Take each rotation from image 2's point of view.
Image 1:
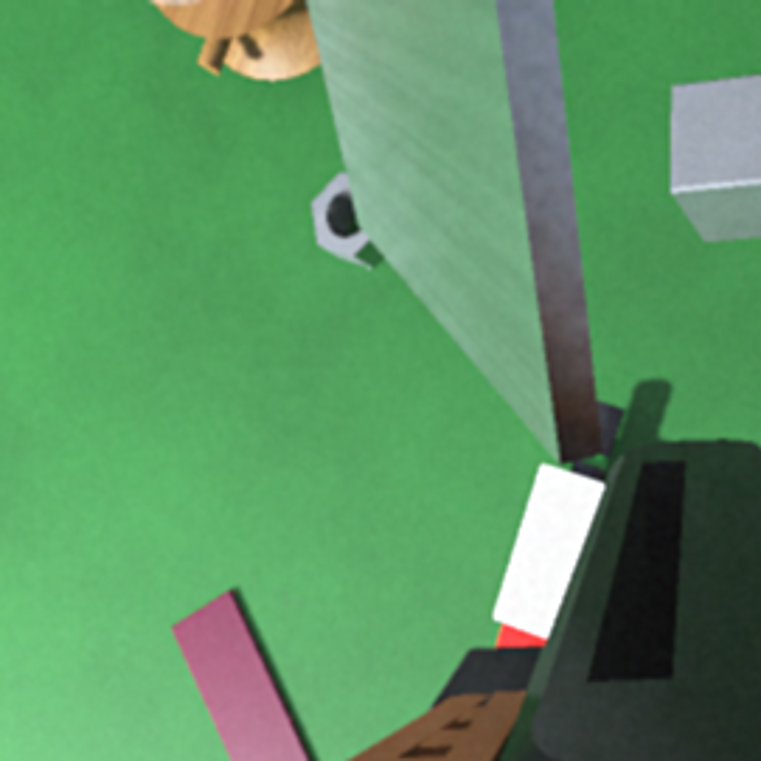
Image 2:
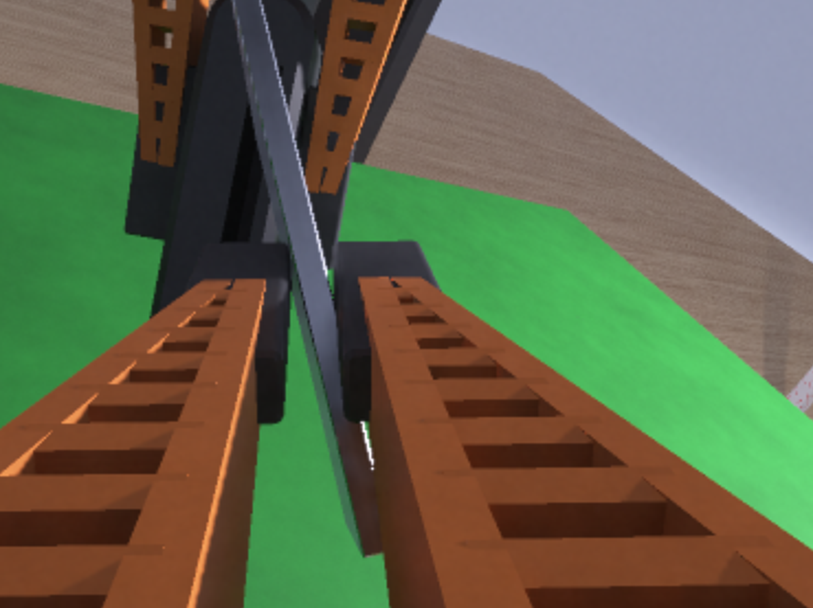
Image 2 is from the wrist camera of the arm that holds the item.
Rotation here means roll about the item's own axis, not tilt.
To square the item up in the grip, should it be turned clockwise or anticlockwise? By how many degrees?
clockwise, 12 degrees

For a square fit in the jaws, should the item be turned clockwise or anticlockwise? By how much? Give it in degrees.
clockwise, 12 degrees
